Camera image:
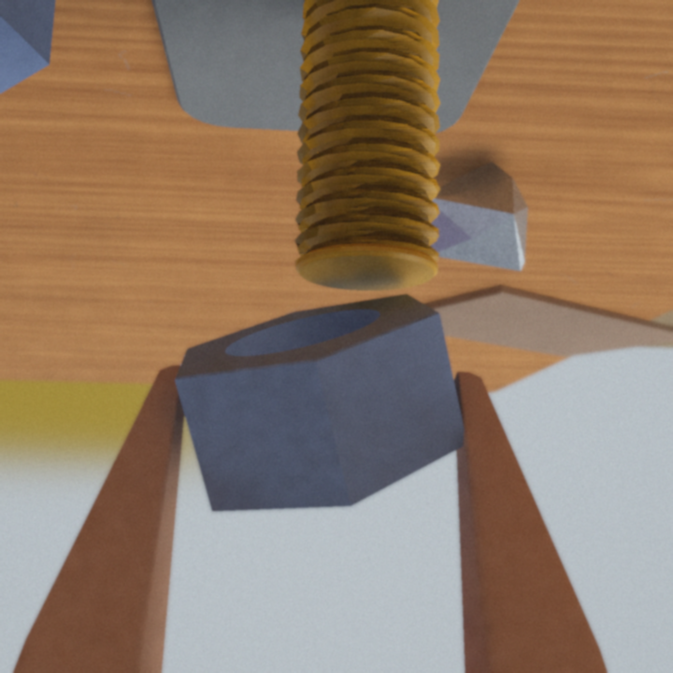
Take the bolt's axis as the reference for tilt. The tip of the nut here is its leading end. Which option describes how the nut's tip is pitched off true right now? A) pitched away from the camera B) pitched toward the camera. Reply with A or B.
B
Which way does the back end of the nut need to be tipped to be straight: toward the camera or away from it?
The back end needs to be tipped toward the camera.
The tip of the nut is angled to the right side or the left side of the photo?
It is angled to the left side.
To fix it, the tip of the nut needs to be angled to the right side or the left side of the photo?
It needs to be angled to the right side.
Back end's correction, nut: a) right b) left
b
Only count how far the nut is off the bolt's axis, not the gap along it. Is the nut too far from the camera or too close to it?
Too close to the camera, by 4.6 mm.
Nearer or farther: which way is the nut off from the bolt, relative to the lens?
Nearer
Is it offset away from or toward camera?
Toward
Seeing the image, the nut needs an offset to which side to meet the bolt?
The right
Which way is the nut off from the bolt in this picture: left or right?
left
